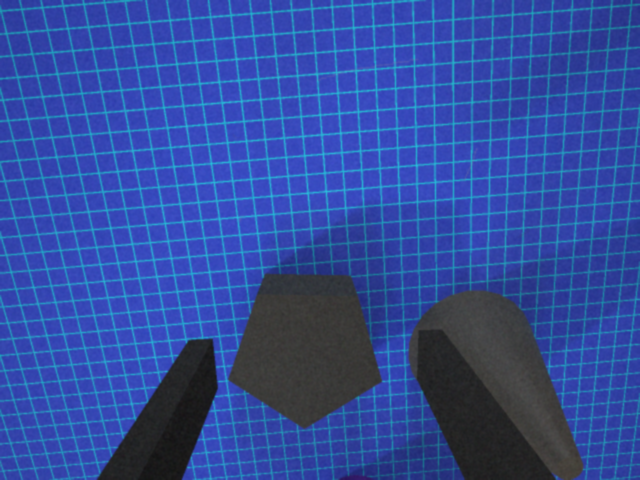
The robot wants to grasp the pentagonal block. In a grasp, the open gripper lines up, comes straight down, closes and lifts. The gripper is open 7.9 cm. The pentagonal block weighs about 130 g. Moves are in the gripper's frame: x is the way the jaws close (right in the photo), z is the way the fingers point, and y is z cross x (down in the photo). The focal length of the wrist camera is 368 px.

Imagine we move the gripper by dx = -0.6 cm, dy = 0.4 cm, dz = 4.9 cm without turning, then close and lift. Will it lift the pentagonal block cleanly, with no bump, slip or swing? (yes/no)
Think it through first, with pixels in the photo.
Open fingertips: [229, 318] and [379, 312]
Their height above the table: 2.6 cm
Way in: clear.
The fingers overlap it by 0.7 cm from their tips.
Width at the pads: 6.6 cm
Once gripped, the pads press on it about 20° from head-on.
Weight: about 130 g
Center of mass: [306, 342], 2.1 cm horizontally from the middle of where it's gripped
The pads can hold that.
Answer: yes
